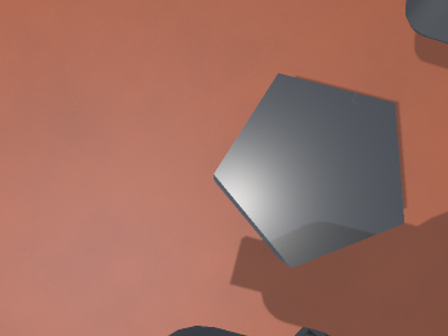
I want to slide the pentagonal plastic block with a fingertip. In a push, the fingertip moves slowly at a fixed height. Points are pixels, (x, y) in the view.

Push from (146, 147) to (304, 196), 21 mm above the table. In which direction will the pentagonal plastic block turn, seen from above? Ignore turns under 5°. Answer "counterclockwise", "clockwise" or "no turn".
counterclockwise

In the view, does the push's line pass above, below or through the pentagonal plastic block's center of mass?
Below it
